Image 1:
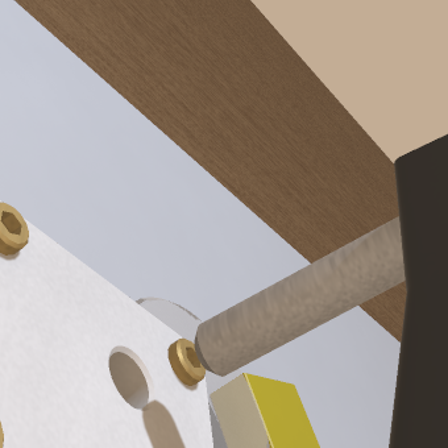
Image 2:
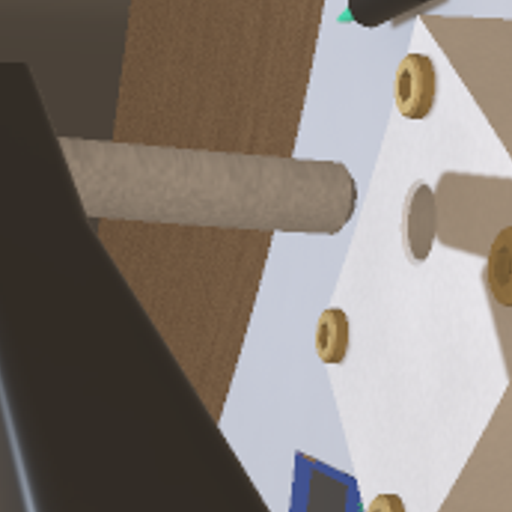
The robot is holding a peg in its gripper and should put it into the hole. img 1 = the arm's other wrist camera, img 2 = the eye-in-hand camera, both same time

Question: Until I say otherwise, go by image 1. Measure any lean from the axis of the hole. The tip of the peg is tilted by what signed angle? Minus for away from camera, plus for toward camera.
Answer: +1.9°

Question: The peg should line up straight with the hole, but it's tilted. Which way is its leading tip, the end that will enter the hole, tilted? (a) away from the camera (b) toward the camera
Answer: b

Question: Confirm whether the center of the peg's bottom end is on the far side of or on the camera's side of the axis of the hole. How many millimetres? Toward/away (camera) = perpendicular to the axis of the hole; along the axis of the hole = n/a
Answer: 2.0 mm to the far side

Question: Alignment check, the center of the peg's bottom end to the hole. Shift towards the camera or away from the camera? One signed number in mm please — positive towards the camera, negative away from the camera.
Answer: +2.0

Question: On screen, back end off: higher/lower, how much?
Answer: Lower, 4.8°
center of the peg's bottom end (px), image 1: (204,354)
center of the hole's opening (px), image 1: (132,377)
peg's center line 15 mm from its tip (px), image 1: (303,300)
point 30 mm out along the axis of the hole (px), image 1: (320,253)
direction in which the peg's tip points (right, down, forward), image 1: [-0.86, 0.50, 0.13]
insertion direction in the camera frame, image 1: [-0.81, 0.57, 0.15]
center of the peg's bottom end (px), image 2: (346,199)
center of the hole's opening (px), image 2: (417,222)
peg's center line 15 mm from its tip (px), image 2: (209,188)
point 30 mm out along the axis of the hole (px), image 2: (143,217)
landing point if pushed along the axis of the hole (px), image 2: (427,199)
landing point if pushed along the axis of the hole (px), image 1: (148,390)

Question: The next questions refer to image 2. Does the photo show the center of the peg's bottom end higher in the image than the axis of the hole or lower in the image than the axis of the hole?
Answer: higher

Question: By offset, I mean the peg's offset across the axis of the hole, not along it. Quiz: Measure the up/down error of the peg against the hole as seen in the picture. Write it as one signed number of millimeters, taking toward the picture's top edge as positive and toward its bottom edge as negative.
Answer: +2.3 mm
